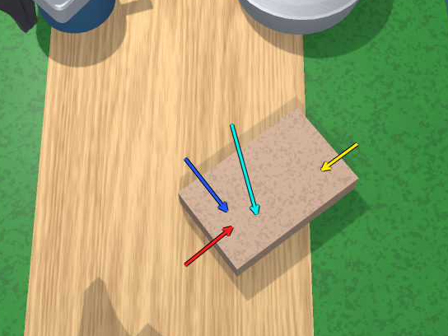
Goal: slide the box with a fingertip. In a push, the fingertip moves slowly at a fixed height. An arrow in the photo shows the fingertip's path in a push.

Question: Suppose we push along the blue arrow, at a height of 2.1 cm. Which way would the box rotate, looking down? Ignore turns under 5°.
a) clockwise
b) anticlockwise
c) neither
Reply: b
